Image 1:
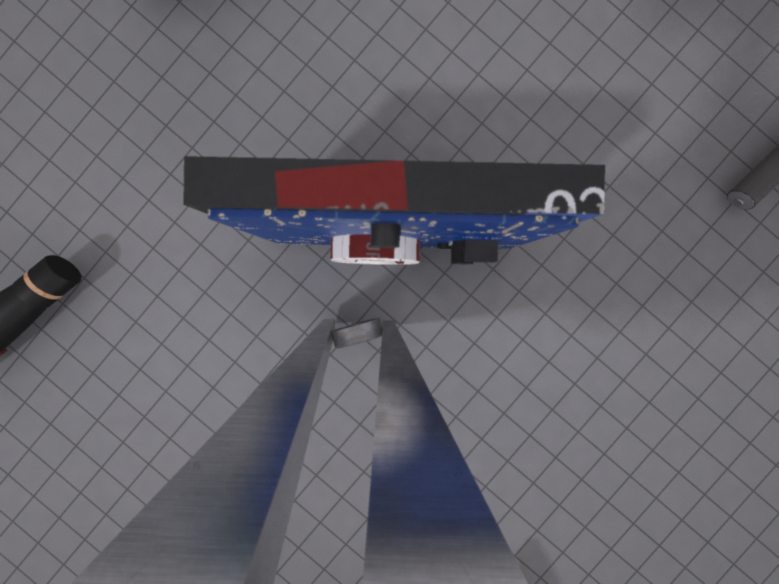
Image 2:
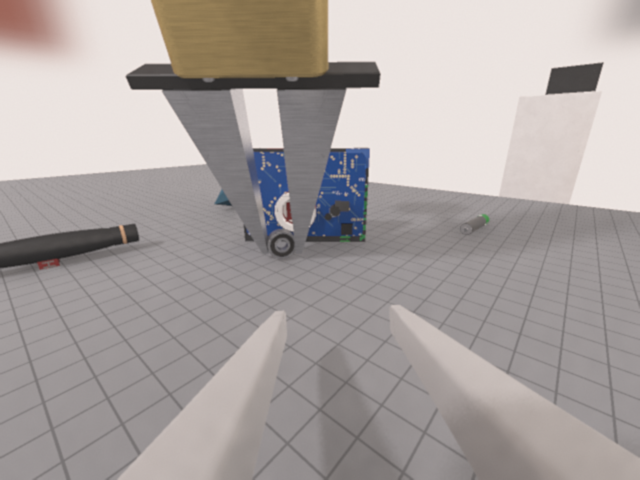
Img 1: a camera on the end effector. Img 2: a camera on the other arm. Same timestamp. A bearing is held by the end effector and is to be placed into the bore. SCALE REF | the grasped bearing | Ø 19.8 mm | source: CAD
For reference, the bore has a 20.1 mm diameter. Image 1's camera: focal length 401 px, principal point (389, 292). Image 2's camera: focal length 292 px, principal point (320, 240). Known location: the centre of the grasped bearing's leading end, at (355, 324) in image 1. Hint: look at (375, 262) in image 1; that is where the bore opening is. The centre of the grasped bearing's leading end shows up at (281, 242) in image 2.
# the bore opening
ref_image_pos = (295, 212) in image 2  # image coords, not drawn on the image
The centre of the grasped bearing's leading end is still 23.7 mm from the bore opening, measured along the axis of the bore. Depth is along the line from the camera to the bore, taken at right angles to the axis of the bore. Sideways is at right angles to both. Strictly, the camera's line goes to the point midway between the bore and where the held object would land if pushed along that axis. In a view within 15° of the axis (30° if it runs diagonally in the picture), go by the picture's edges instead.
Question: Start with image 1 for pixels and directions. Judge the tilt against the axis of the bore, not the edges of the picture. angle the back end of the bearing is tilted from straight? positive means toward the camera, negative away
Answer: +3°
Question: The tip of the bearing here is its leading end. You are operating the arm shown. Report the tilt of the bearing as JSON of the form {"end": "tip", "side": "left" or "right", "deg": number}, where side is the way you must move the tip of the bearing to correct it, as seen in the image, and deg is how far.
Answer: {"end": "tip", "side": "right", "deg": 17}
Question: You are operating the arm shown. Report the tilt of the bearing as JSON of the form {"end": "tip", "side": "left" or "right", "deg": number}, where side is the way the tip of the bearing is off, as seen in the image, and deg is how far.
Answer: {"end": "tip", "side": "left", "deg": 17}
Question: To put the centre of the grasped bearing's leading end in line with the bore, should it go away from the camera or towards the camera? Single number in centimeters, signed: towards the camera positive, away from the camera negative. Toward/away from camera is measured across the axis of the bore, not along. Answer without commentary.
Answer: 1.60
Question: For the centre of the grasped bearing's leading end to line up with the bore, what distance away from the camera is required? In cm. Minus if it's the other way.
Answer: -1.60
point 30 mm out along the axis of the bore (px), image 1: (373, 347)
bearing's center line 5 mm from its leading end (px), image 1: (358, 336)
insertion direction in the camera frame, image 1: [0.02, -1.00, -0.02]
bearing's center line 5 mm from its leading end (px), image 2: (282, 244)
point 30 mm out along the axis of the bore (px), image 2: (290, 223)
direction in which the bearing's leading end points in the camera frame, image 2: [-0.27, -0.30, 0.91]
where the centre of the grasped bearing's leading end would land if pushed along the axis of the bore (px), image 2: (285, 231)
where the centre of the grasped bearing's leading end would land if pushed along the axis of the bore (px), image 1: (356, 263)
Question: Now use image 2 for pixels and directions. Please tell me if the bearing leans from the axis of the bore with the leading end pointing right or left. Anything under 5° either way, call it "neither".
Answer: left
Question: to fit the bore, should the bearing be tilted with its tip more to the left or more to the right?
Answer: right
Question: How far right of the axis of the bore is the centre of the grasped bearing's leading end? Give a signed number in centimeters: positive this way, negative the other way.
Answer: -0.10
